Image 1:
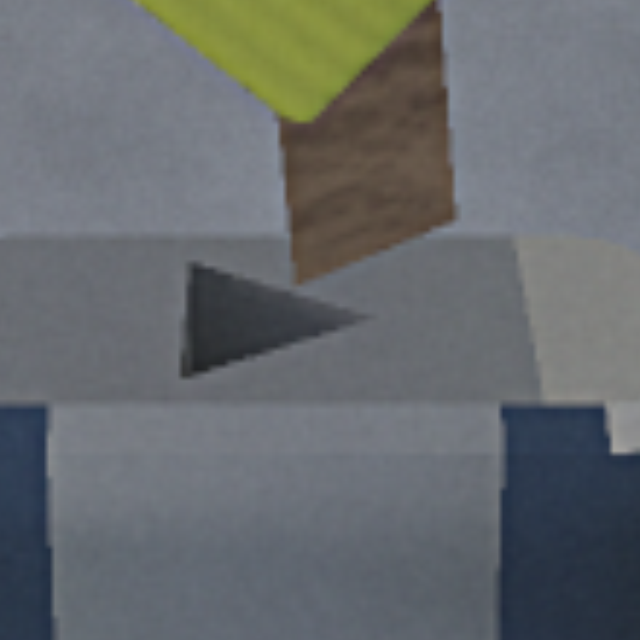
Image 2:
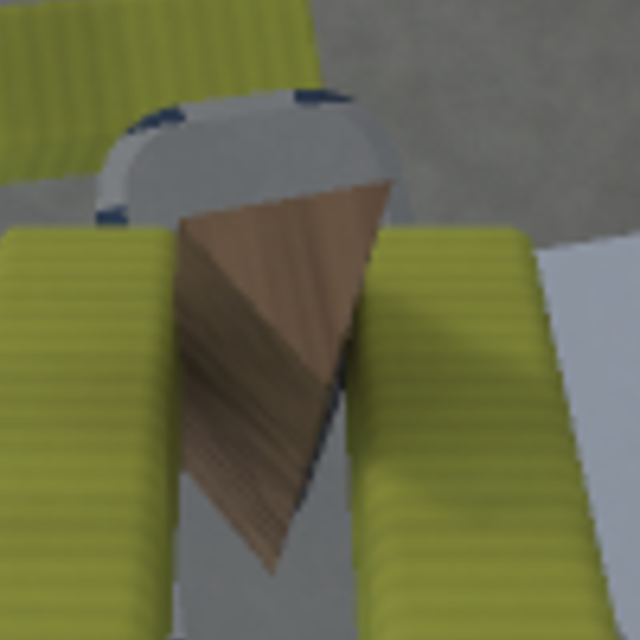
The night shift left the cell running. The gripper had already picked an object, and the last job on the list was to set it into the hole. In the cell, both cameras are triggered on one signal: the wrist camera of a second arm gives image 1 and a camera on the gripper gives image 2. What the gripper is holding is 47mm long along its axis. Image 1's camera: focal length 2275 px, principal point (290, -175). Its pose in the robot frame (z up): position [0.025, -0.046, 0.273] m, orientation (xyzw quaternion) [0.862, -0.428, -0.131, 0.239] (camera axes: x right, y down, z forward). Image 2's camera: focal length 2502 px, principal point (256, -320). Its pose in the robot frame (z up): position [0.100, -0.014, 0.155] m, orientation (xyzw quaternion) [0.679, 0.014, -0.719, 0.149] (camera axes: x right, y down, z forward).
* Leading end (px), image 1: (346, 231)
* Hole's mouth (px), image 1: (248, 318)
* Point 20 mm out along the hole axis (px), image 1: (246, 3)
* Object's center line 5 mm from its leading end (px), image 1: (339, 151)
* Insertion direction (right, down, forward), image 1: [0.00, 0.94, 0.33]
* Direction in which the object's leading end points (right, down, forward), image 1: [0.09, 0.94, 0.33]
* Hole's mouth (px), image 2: (282, 399)
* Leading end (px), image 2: (254, 477)
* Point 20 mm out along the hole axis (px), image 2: (306, 347)
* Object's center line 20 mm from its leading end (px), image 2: (270, 399)
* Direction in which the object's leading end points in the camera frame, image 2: [-0.05, 0.50, 0.87]
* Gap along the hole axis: 8 mm
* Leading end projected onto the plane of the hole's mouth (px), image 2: (247, 492)
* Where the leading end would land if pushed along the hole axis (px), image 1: (345, 349)
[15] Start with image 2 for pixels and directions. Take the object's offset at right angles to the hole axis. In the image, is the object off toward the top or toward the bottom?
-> Bottom
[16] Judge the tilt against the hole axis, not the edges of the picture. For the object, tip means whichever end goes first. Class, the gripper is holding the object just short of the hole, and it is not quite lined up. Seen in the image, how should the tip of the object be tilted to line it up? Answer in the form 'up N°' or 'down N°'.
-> up 5°
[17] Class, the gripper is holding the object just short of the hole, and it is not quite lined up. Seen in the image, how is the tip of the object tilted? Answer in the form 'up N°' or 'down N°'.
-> down 5°
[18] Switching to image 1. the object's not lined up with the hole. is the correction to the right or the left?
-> to the left
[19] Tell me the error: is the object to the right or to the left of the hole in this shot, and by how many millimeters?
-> To the right, 6 millimeters
